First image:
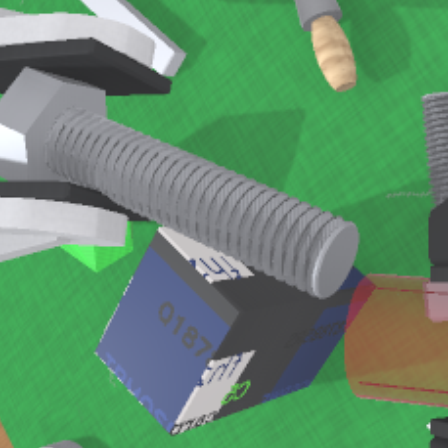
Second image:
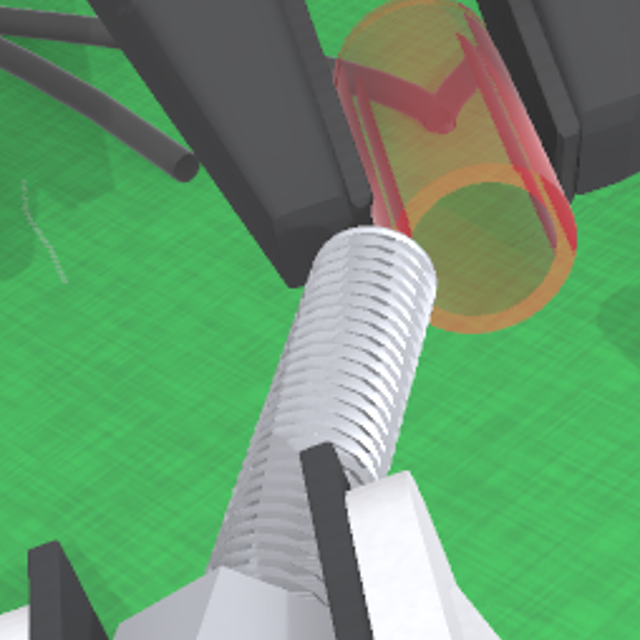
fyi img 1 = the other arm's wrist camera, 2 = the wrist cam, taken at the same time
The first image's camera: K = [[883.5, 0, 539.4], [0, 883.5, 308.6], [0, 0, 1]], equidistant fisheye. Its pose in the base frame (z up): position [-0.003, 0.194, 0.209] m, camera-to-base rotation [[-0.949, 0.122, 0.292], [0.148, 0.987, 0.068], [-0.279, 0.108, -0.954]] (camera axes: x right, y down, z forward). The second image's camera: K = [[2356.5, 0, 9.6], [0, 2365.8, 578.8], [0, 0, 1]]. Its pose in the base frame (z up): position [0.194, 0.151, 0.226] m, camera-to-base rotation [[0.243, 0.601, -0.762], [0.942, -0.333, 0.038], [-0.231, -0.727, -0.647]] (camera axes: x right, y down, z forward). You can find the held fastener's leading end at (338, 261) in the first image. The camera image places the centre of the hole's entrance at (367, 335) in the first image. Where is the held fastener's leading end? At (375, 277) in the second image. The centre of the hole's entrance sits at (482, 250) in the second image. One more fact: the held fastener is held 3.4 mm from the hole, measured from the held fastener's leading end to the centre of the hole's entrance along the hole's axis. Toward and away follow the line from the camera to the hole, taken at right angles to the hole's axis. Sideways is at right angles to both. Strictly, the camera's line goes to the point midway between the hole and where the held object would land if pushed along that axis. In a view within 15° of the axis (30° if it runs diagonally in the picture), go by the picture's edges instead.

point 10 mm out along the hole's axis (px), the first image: (291, 328)
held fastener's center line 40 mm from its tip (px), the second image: (269, 617)
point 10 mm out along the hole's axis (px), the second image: (505, 311)
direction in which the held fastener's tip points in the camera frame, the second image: [0.28, -0.64, 0.71]
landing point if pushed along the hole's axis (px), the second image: (369, 257)
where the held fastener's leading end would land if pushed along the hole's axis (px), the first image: (365, 263)

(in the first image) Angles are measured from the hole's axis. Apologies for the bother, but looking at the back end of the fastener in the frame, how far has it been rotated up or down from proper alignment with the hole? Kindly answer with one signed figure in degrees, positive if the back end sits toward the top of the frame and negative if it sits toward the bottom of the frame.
+18°

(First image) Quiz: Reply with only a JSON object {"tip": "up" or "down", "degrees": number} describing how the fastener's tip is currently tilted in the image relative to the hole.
{"tip": "down", "degrees": 18}

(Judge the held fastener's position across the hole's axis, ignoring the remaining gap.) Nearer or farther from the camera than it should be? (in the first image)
nearer

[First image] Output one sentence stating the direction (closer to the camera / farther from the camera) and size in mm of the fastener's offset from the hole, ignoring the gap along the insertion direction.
The fastener is 2.6 mm closer to the camera.

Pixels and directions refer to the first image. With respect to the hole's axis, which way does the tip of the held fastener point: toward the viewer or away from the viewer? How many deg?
toward, 1 deg
